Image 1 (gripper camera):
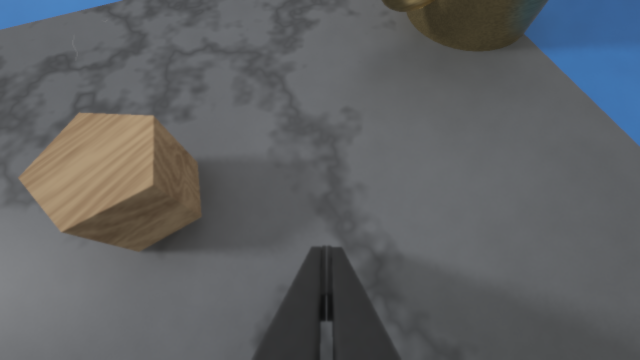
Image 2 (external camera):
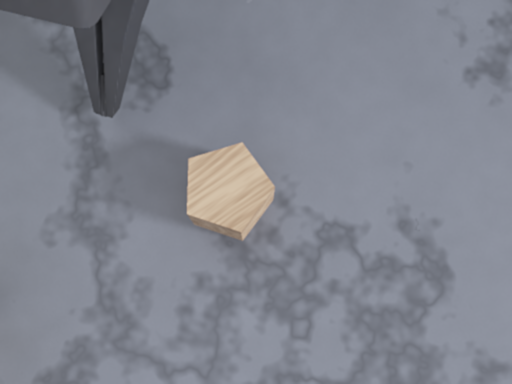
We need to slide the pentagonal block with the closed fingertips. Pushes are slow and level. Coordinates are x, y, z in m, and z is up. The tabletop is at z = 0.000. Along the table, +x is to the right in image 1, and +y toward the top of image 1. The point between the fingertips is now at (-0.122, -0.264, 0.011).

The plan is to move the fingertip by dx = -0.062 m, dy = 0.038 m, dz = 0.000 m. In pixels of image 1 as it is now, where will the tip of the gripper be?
(170, 160)

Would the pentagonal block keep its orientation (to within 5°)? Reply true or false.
false
